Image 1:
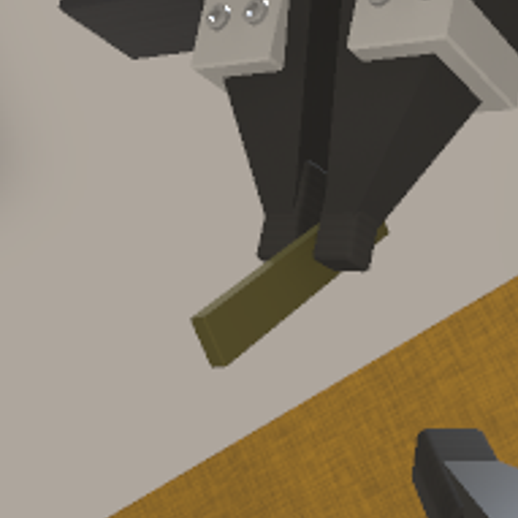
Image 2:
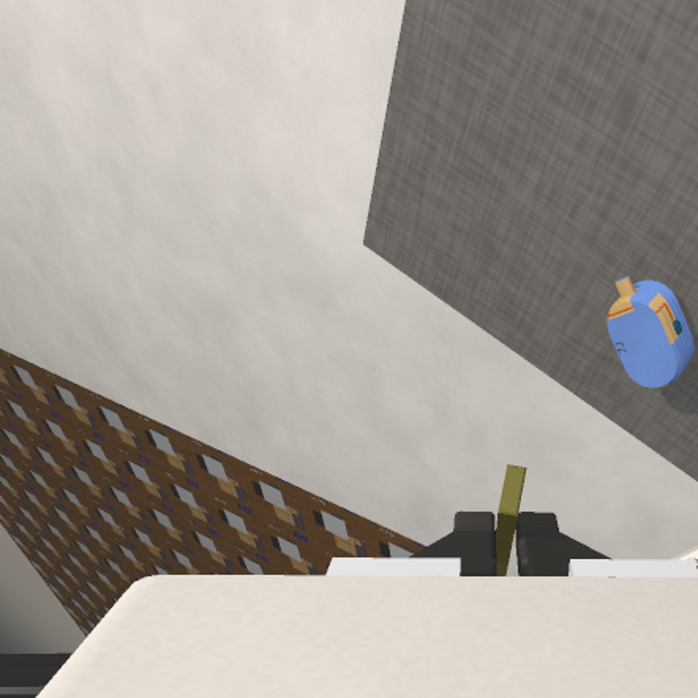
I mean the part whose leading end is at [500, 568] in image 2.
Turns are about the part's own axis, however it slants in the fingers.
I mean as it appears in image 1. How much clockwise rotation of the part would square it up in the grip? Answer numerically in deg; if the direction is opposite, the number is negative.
+11

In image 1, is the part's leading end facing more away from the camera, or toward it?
Toward
